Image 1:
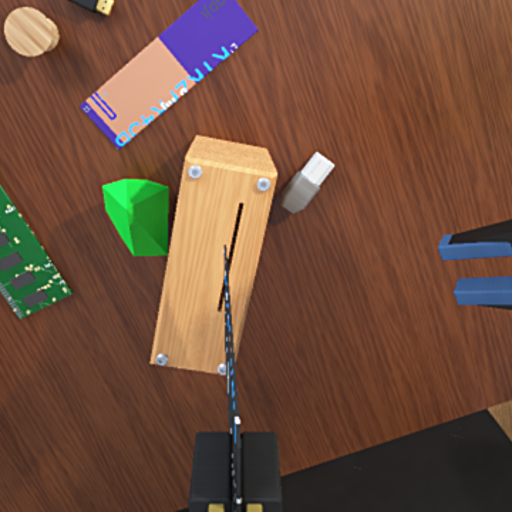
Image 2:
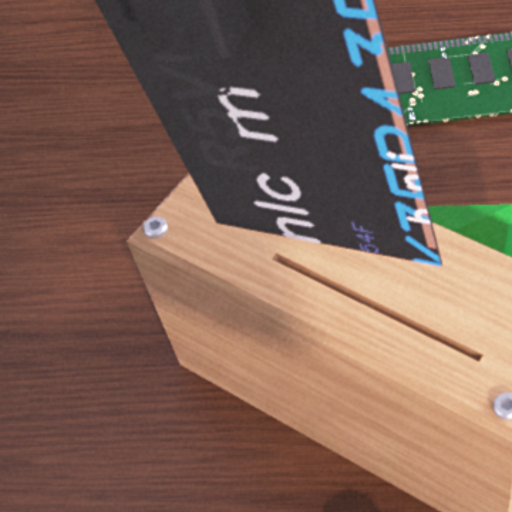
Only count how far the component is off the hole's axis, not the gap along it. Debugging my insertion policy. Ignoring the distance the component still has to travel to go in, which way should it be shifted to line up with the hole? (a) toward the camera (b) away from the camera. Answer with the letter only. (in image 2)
a
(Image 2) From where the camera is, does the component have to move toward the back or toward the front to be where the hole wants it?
front
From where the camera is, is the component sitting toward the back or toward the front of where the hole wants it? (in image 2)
back
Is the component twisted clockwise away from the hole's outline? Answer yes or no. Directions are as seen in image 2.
No
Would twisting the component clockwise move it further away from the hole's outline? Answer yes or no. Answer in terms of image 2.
No
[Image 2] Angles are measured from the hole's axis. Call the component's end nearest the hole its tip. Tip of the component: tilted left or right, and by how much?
Right by 8°
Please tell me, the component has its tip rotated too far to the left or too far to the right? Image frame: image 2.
Too far to the right.
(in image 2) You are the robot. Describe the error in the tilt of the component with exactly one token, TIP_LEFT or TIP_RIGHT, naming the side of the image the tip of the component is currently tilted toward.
TIP_RIGHT
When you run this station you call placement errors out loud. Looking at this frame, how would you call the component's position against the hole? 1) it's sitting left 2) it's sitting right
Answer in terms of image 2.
1
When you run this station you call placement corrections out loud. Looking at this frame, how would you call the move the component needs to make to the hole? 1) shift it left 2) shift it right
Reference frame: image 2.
2
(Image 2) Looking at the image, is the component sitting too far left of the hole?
Yes
